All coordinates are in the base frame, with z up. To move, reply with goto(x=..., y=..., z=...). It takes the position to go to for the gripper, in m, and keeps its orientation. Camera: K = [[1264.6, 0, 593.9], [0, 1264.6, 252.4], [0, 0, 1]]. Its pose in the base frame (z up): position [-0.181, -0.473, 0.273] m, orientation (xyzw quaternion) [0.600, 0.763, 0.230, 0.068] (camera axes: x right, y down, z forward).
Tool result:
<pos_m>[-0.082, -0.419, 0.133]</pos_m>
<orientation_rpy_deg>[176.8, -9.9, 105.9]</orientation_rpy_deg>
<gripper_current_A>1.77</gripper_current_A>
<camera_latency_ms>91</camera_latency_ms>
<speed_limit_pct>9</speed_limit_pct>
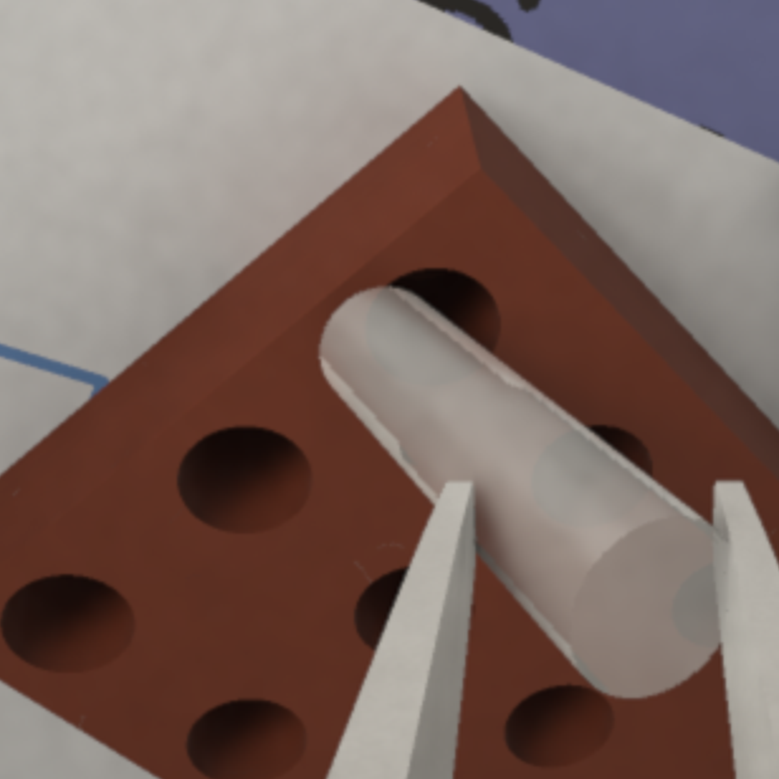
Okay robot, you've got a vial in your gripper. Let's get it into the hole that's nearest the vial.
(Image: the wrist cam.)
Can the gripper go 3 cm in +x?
goto(x=-0.052, y=-0.419, z=0.133)
